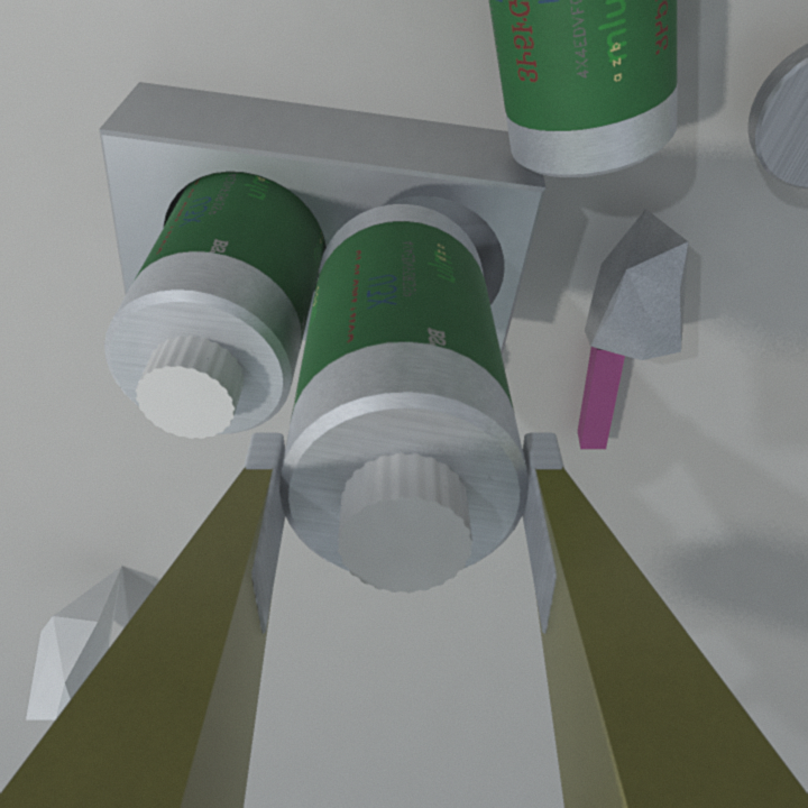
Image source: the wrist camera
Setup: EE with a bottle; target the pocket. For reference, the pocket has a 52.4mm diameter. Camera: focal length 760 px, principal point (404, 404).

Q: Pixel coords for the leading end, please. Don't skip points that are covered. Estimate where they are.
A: (400, 280)

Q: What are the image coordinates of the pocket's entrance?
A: (423, 270)

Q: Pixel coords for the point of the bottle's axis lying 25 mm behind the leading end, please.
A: (401, 320)

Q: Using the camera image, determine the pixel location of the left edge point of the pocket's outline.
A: (343, 265)

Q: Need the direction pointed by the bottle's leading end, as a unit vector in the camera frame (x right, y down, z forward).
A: [-0.01, -0.57, 0.82]

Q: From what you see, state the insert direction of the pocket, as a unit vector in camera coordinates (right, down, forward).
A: [0.05, -0.67, 0.74]

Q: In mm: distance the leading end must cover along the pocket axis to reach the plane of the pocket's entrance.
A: 18.4 mm

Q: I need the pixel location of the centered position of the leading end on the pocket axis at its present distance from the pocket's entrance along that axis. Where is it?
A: (421, 303)

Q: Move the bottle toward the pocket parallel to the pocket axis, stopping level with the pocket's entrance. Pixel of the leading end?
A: (403, 248)

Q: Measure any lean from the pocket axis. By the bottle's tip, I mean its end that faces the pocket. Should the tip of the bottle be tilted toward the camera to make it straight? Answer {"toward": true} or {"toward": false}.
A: {"toward": true}

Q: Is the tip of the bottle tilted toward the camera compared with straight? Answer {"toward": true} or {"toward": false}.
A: {"toward": false}

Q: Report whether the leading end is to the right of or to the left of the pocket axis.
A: Left

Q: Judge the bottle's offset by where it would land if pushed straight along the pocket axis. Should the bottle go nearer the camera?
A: No

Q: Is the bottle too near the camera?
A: Yes

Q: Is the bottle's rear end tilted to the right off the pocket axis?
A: Yes
